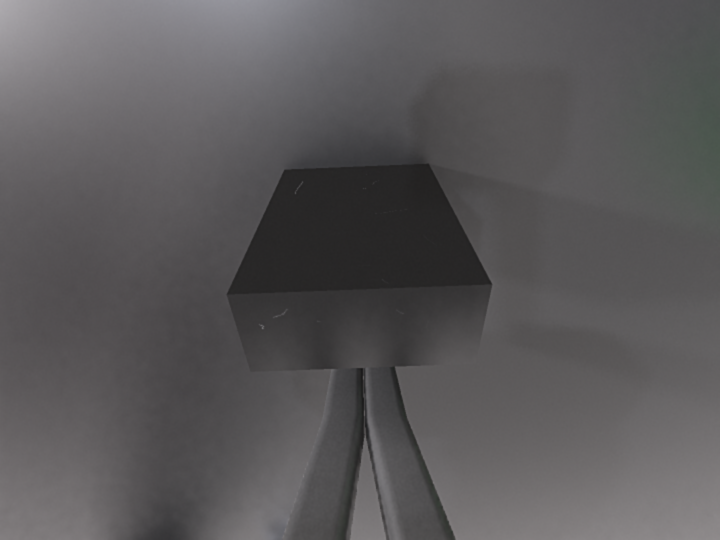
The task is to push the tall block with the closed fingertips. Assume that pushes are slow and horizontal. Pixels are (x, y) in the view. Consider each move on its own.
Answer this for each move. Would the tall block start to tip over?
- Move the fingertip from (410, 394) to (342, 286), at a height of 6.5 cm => Yes.
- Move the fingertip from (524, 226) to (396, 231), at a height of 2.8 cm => No.
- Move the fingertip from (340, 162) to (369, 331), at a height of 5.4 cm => Yes.
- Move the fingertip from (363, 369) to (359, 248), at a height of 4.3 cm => Yes.
